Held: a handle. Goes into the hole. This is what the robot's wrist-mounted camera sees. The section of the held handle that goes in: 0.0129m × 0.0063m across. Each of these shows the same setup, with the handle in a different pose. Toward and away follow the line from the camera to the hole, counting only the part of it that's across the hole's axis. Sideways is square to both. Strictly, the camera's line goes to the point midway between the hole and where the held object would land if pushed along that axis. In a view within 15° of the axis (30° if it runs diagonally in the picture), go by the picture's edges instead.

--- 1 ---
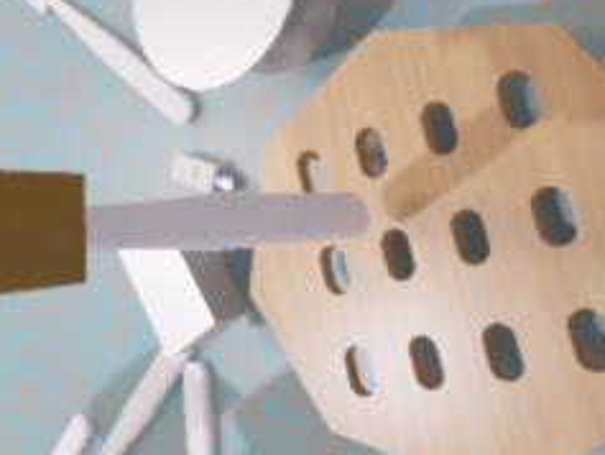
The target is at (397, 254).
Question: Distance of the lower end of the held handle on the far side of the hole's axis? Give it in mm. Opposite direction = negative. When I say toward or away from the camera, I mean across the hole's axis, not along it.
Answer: 5.0
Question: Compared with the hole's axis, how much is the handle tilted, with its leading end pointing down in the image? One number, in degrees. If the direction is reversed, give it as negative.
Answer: 0.0
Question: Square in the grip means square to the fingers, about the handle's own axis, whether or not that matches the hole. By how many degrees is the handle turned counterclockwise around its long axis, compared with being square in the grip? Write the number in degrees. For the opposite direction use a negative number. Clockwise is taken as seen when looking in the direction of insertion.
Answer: 16.8
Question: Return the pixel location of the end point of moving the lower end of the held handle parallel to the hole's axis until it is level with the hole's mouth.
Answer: (377, 213)
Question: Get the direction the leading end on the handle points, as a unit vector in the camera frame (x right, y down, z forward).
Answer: [0.73, -0.02, 0.68]

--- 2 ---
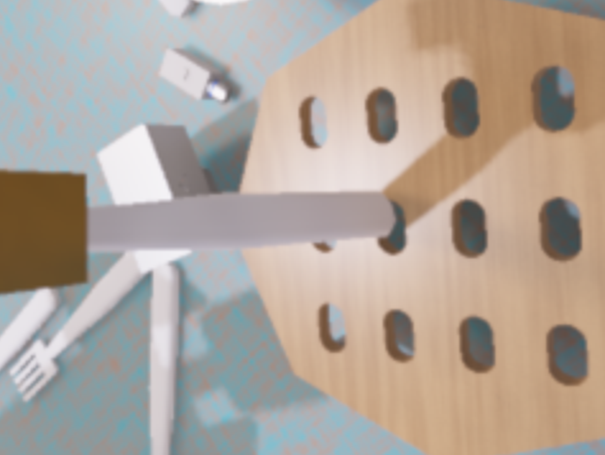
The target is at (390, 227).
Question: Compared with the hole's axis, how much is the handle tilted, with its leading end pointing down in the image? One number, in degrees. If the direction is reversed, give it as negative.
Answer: 10.5
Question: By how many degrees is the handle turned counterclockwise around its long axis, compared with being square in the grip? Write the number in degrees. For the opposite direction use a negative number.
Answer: 16.5
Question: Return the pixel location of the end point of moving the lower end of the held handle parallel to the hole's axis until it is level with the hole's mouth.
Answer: (389, 212)
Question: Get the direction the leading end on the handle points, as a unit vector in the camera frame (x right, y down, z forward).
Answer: [0.78, -0.02, 0.62]

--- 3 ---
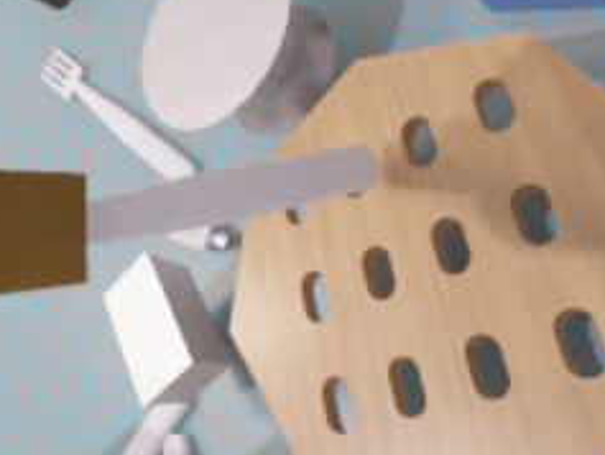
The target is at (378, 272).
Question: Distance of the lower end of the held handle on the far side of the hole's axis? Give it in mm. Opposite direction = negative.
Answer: 11.7
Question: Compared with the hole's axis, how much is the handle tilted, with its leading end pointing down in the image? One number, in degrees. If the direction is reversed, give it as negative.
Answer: -21.7
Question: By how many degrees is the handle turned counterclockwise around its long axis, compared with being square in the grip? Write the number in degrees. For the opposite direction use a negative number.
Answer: 20.7
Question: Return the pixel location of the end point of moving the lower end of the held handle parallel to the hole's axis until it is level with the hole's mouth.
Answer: (381, 168)
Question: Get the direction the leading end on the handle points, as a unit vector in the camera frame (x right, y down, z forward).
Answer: [0.75, -0.15, 0.64]
